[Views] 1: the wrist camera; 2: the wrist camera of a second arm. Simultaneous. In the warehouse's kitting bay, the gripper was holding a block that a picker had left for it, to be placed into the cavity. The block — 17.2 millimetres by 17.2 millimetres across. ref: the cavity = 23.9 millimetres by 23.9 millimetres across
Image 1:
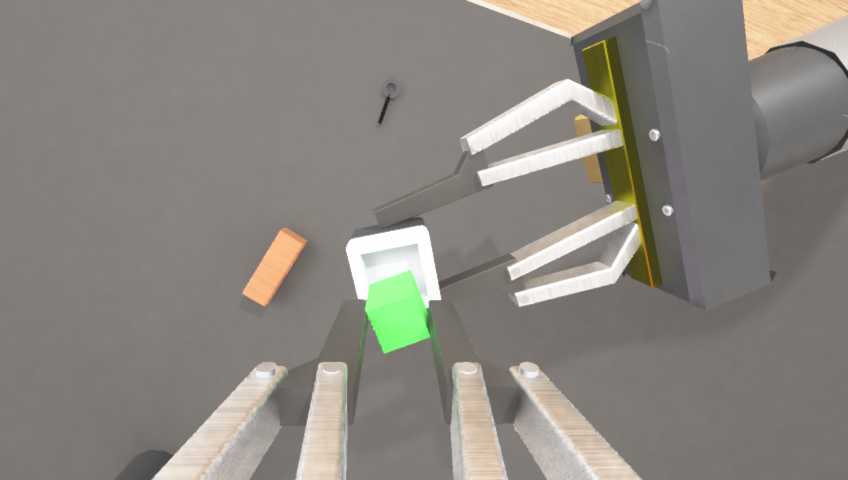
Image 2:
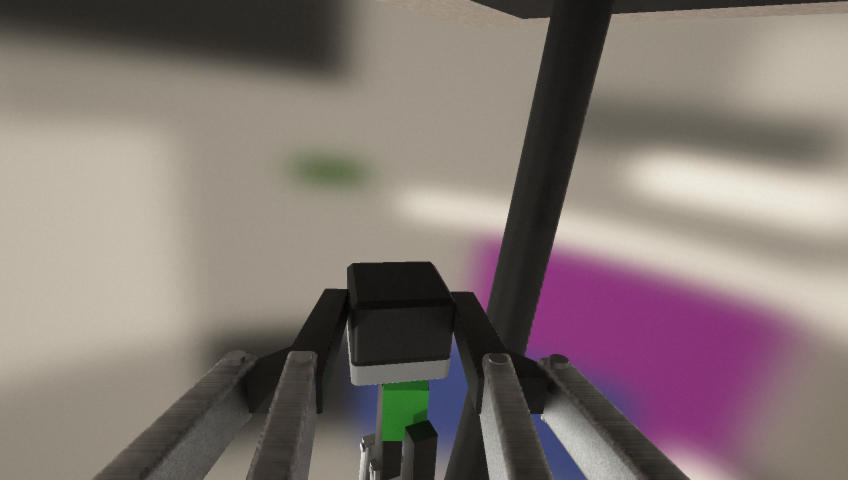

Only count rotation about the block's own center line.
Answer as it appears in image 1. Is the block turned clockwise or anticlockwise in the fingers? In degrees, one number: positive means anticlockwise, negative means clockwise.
22

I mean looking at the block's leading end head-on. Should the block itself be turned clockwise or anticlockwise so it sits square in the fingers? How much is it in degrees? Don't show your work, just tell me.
anticlockwise, 22 deg

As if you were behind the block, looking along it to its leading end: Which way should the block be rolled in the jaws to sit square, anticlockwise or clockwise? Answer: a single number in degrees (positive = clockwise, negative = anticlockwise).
22
